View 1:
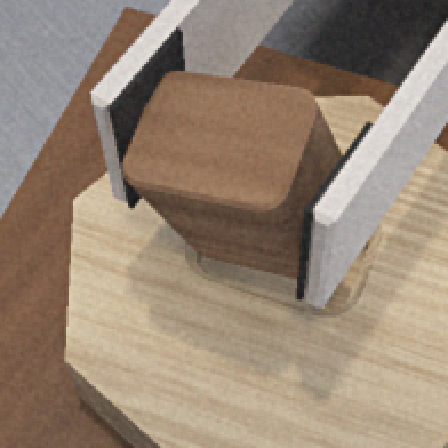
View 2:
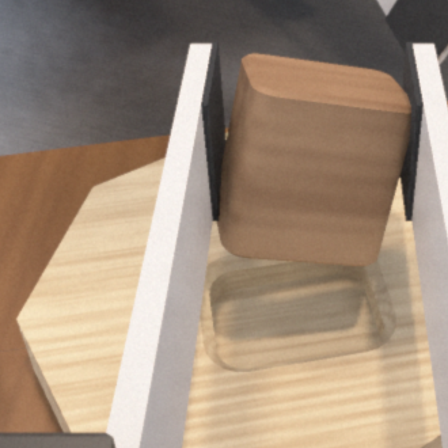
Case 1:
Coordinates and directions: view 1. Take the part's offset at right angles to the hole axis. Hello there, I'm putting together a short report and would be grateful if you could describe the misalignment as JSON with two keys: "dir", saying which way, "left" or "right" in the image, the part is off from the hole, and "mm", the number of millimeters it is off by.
{"dir": "left", "mm": 2}

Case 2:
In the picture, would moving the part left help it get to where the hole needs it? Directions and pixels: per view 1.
No

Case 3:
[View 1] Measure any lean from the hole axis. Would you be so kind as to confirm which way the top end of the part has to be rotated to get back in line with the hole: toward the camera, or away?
Away

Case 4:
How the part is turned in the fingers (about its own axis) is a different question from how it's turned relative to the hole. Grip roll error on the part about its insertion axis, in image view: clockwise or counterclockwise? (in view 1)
counterclockwise

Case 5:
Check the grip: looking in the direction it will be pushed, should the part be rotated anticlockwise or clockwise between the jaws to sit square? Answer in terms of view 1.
It should be rotated clockwise between the jaws.

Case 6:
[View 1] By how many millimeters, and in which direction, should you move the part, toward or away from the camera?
4 mm away from the camera

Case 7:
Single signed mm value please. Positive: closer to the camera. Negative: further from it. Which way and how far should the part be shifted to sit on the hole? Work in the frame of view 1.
-4

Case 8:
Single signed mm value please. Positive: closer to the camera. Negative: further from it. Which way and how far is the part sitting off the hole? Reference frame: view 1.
4

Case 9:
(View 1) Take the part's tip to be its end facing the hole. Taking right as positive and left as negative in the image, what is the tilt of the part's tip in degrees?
19°
